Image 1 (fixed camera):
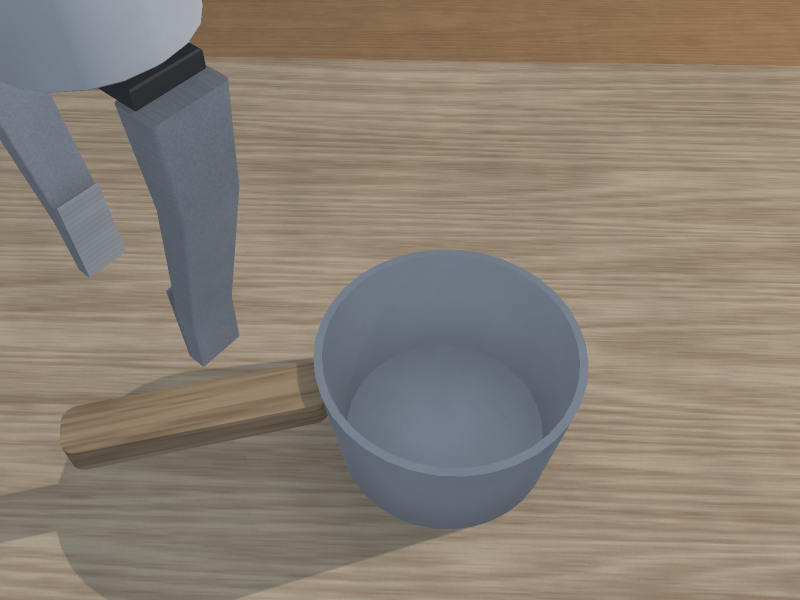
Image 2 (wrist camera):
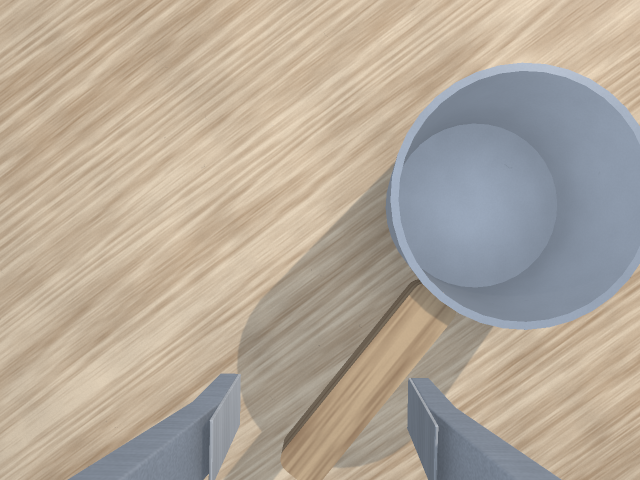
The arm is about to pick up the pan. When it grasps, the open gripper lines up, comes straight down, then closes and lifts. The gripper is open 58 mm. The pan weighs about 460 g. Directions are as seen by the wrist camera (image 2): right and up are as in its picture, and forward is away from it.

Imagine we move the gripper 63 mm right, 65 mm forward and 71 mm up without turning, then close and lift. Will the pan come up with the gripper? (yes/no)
no

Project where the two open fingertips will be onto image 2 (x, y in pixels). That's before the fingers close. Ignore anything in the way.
(390, 209) and (507, 211)
